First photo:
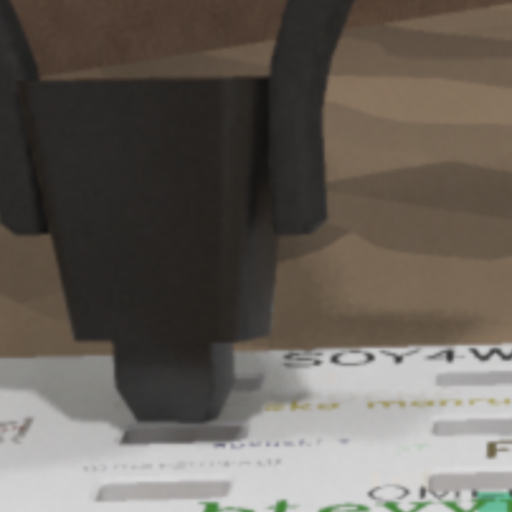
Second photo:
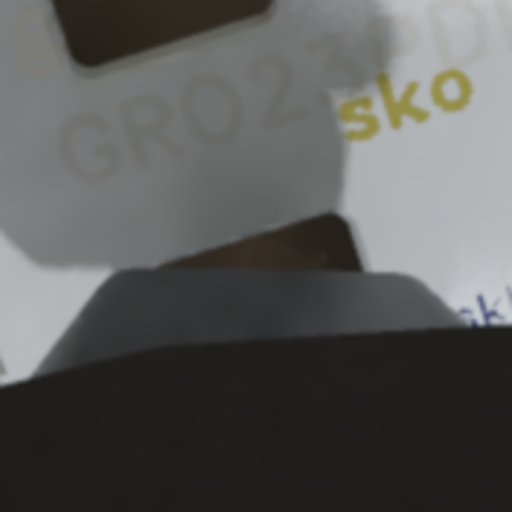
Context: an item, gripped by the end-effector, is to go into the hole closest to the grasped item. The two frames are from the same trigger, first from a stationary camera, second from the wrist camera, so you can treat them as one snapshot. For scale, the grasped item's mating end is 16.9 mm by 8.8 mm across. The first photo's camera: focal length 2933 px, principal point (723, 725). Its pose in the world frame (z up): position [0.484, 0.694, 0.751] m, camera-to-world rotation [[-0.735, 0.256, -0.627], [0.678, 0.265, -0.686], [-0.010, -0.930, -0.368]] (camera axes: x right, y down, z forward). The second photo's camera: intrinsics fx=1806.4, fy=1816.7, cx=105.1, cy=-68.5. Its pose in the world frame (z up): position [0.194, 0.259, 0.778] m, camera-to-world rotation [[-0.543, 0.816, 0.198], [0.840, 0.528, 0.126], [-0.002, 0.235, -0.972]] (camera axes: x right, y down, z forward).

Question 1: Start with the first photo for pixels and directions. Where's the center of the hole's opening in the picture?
(183, 432)
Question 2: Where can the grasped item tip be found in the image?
(177, 420)
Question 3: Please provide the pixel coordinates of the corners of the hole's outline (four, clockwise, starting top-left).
(125, 424), (247, 421), (242, 440), (116, 444)
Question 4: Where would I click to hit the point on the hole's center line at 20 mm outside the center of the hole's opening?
(172, 307)
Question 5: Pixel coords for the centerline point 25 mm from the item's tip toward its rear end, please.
(167, 259)
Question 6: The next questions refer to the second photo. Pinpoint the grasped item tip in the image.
(257, 311)
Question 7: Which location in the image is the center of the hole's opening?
(261, 296)
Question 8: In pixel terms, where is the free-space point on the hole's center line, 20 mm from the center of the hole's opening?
(281, 403)
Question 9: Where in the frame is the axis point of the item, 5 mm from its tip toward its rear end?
(260, 329)
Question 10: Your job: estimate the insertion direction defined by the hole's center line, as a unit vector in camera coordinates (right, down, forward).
[0.00, -0.23, 0.97]
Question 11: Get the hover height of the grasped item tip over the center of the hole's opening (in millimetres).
2
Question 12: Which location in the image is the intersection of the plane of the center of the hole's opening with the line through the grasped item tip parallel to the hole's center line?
(256, 301)
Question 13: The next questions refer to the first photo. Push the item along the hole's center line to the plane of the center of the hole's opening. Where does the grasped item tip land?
(178, 433)
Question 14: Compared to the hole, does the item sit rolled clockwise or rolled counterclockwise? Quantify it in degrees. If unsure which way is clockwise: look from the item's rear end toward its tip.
19 degrees clockwise
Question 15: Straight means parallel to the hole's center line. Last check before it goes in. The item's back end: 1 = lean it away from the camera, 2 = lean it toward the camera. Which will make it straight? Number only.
2
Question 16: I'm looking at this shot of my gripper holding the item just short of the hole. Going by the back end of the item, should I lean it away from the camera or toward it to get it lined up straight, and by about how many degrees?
Toward the camera, 8°
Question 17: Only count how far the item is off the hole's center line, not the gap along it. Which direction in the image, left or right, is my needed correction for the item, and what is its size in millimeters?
Right, 1 mm
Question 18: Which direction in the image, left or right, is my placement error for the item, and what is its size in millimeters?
Left, 1 mm
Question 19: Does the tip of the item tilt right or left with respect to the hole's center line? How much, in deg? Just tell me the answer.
1 degree left
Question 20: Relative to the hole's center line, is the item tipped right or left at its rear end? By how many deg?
1 degree right
